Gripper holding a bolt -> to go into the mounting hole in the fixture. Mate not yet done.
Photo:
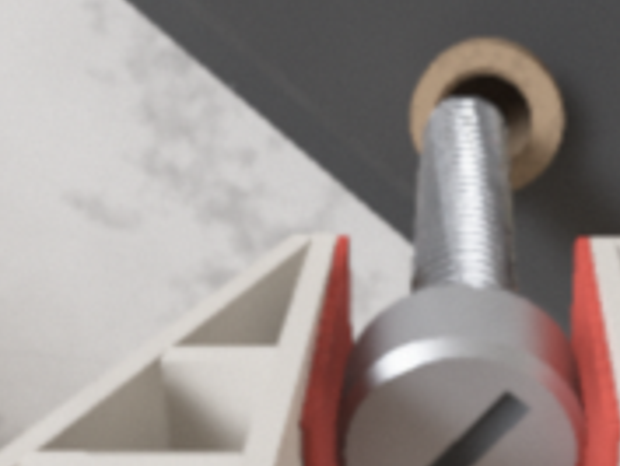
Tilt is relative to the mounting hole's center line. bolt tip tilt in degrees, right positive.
-4.2
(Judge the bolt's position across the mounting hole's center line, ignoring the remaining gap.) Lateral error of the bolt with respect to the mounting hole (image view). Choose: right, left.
Left
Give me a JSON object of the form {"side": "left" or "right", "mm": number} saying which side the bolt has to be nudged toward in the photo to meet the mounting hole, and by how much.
{"side": "right", "mm": 2.1}
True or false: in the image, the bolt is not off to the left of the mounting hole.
False
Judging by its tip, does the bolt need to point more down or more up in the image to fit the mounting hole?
down
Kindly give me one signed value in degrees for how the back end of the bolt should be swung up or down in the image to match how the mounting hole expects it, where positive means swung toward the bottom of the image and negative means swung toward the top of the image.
-8.9°
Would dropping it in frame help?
No
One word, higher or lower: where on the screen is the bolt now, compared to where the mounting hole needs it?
lower
